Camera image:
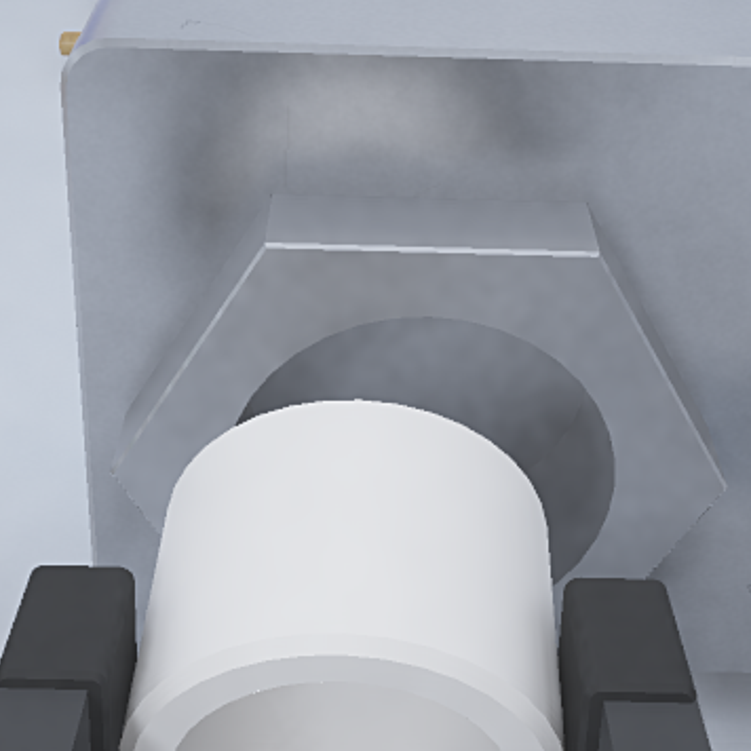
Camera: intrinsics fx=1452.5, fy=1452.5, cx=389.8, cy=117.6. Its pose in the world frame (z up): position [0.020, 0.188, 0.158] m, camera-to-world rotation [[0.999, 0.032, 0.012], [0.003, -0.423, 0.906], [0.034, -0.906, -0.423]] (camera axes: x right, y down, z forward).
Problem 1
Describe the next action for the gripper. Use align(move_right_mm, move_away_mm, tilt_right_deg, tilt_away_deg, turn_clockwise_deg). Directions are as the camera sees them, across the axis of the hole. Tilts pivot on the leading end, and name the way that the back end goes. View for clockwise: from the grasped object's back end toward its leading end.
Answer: align(7.0, 6.3, 2, -8, 0)
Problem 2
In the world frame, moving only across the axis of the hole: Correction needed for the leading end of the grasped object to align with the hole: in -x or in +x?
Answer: +x
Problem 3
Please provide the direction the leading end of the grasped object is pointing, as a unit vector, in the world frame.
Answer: [0.02, 0.99, 0.14]
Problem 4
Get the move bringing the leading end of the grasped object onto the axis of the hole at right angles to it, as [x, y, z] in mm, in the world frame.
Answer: [7.2, 0.0, -6.0]
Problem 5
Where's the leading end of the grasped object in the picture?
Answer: x=356, y=539
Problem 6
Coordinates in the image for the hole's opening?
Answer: x=420, y=481
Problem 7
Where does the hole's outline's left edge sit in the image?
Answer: x=225, y=483
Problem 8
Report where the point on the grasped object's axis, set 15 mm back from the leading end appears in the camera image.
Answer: x=349, y=664
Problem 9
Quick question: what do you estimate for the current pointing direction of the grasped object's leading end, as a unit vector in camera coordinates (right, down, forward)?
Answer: [0.03, -0.54, 0.84]
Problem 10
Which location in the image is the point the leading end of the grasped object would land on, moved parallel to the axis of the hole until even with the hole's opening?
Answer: x=358, y=438
